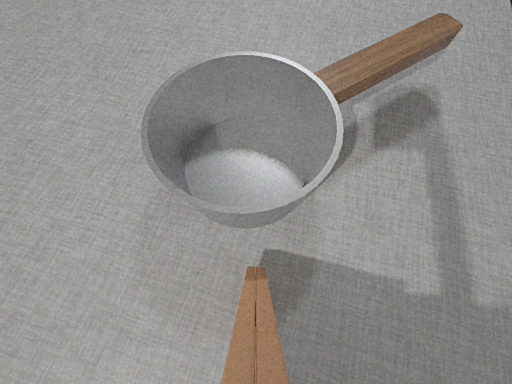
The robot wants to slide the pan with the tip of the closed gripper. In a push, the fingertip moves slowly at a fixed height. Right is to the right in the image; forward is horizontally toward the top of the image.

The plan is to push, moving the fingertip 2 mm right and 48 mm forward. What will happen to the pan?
It slides along with almost no turn.
